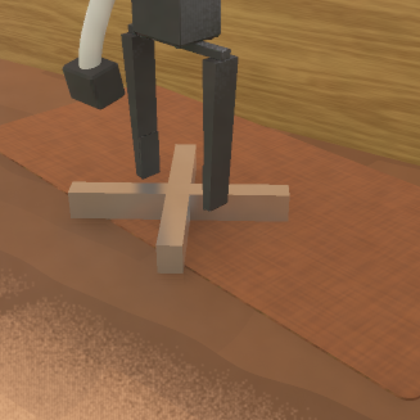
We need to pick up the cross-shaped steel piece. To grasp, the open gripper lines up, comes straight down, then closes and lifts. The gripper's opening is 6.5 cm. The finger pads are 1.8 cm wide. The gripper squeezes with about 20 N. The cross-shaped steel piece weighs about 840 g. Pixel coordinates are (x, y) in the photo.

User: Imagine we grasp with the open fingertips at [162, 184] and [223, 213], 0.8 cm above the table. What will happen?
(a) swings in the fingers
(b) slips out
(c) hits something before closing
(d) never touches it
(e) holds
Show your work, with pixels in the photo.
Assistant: Way in: a finger hits the cross-shaped steel piece at [232, 195].
Answer: c
